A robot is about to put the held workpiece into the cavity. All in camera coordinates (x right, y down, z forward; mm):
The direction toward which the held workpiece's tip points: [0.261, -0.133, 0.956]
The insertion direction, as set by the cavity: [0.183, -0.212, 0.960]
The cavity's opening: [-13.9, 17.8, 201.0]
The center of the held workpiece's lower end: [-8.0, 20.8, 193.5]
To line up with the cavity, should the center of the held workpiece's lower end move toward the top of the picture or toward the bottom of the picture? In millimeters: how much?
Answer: Up, 1.2 mm
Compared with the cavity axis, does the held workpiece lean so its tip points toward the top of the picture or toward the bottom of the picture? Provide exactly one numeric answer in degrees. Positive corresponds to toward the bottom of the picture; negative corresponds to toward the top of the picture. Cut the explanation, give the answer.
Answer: 4
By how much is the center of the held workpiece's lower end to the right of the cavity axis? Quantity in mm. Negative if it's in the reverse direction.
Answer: 7.3
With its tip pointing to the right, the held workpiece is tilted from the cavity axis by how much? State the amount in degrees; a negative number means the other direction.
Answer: 5
